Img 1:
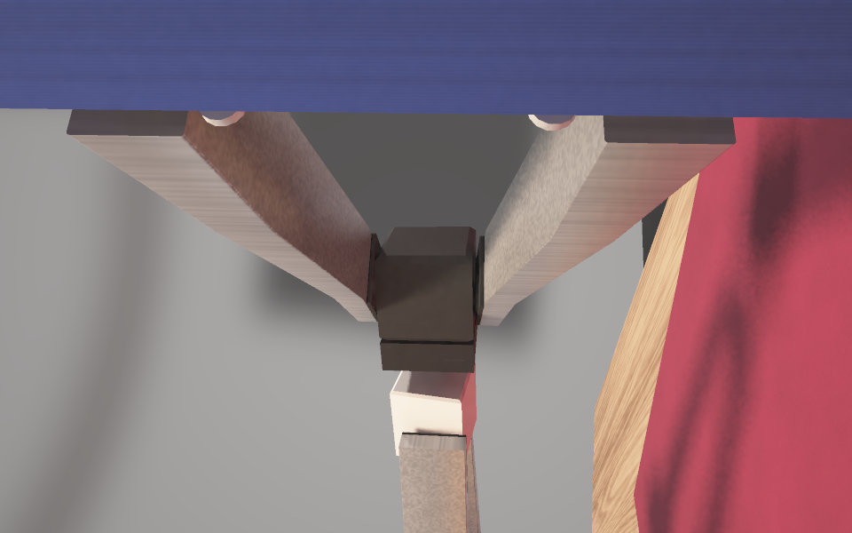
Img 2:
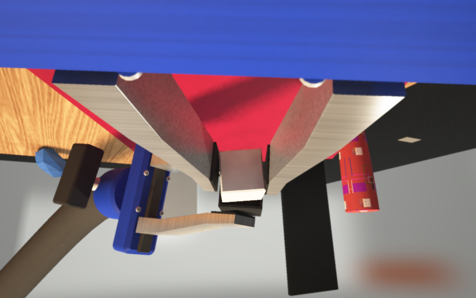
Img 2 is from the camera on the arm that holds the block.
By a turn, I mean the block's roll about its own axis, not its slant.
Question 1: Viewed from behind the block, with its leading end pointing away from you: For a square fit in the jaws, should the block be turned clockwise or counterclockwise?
Clockwise
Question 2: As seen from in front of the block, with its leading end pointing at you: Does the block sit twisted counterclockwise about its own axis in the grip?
No
